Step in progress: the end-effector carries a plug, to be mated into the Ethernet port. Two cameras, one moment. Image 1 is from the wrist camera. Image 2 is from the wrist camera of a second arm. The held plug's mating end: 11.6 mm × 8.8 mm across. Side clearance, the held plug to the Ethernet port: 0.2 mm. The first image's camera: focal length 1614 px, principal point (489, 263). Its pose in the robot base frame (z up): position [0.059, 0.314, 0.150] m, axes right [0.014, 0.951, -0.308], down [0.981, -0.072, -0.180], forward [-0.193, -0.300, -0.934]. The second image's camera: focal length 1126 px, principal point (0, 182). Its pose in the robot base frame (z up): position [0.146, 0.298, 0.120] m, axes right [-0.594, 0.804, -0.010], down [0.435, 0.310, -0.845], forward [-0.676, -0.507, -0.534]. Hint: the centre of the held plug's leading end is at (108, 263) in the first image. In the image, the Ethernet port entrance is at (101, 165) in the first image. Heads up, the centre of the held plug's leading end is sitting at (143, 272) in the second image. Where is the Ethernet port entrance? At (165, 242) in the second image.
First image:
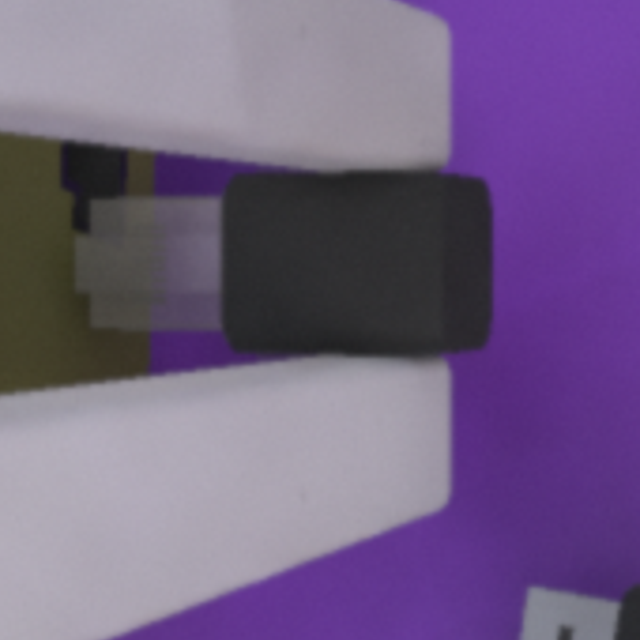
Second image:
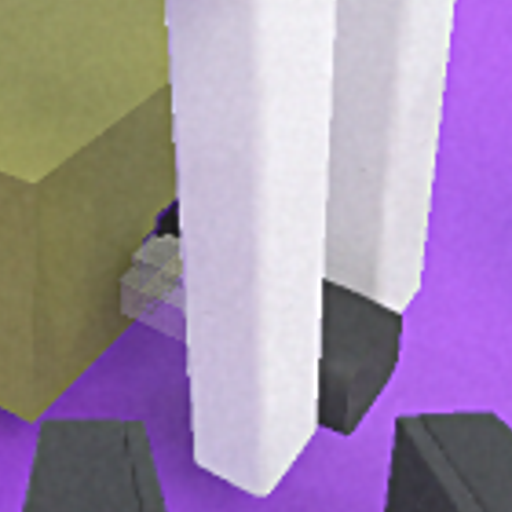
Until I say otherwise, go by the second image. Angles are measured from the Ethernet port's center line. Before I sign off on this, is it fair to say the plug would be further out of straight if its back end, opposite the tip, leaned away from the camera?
No
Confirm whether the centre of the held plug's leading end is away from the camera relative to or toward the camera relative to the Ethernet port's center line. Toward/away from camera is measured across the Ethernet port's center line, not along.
toward
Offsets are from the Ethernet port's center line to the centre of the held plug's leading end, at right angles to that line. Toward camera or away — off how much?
8.3 mm toward the camera.
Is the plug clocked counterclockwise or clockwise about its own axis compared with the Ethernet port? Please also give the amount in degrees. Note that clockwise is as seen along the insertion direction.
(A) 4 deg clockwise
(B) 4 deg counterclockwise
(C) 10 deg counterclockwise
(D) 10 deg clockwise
C
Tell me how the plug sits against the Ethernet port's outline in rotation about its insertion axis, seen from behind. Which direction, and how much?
Counterclockwise, 10 degrees
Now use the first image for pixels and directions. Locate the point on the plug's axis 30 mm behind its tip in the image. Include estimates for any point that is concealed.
(410, 263)
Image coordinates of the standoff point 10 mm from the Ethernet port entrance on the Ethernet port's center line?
(196, 155)
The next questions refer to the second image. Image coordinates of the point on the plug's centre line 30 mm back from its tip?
(335, 357)
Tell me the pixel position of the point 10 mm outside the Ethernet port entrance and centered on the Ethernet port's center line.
(225, 265)
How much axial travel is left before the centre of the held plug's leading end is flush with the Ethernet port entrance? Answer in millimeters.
1.8 mm
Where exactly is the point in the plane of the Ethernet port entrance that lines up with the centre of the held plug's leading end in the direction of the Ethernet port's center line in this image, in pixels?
(132, 267)
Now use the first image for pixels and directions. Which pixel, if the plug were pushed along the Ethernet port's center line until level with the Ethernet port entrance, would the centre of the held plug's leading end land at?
(91, 264)
